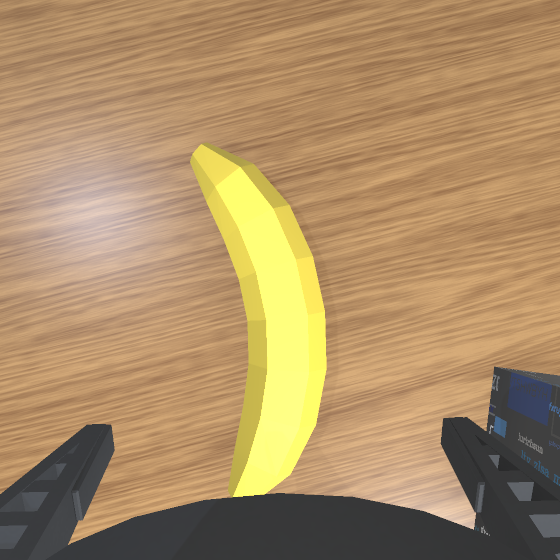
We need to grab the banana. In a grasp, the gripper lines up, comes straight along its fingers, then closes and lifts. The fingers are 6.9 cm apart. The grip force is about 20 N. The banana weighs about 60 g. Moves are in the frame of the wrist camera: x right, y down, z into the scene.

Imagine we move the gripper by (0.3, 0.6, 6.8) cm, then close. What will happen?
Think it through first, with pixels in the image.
Open fingertips: (185, 395) and (388, 391)
Their height above the table: 3.4 cm
Way in: clear.
Between the pads: nothing. They close 0.8 cm short of it.
Answer: The fingers miss it, and close on air.
